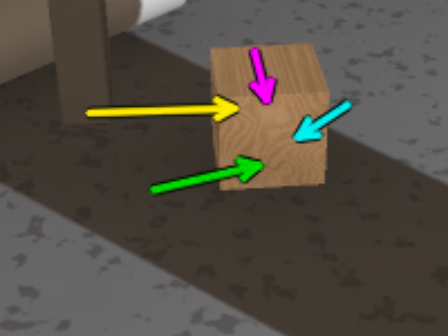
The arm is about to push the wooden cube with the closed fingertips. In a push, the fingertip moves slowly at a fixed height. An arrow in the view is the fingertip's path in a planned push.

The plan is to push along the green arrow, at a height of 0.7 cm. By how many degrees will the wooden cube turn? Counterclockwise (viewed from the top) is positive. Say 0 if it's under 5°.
23
